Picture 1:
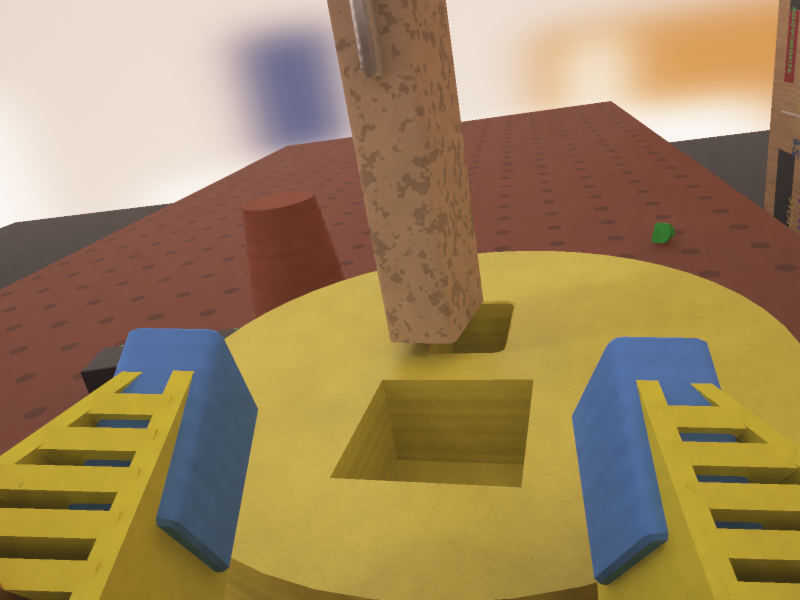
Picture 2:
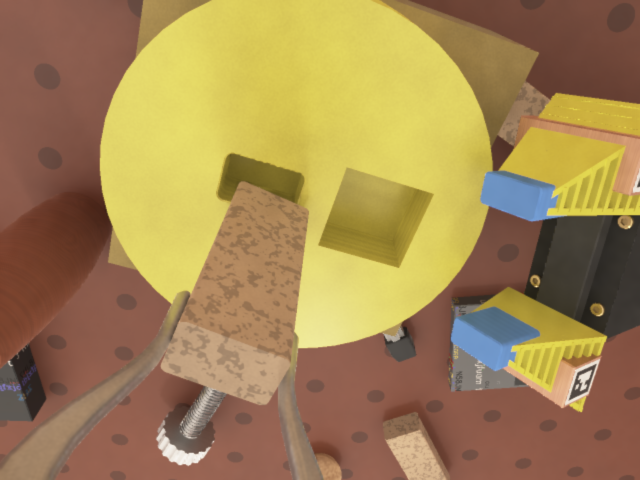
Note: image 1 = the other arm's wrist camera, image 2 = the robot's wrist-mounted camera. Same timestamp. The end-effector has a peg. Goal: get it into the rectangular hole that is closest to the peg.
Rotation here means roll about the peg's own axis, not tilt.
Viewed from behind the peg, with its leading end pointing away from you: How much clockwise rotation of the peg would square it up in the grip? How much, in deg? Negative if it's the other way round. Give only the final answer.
-0.3
